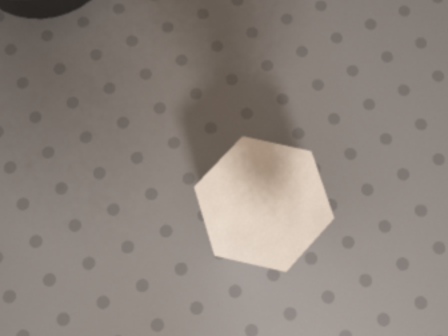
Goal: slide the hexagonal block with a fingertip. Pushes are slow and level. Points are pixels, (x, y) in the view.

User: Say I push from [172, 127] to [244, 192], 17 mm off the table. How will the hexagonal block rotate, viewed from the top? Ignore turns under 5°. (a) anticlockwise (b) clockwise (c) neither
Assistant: c
